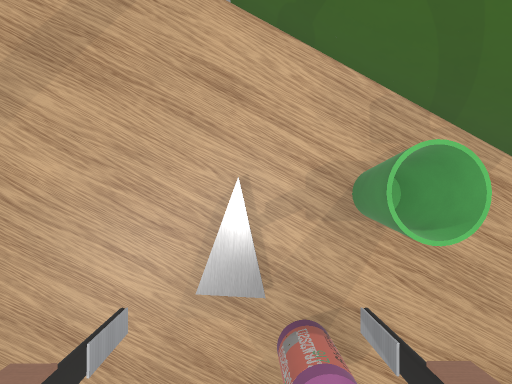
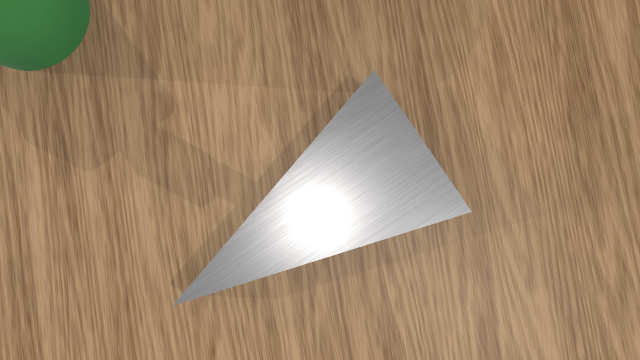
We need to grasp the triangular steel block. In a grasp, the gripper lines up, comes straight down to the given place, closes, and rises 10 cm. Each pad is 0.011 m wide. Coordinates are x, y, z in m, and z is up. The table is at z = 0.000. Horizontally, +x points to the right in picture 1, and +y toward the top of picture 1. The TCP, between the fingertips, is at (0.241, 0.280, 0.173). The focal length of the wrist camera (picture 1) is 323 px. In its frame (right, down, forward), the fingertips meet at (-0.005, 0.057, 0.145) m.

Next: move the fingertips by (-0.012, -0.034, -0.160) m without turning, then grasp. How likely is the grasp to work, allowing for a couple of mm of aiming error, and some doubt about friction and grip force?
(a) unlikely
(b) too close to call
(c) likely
b
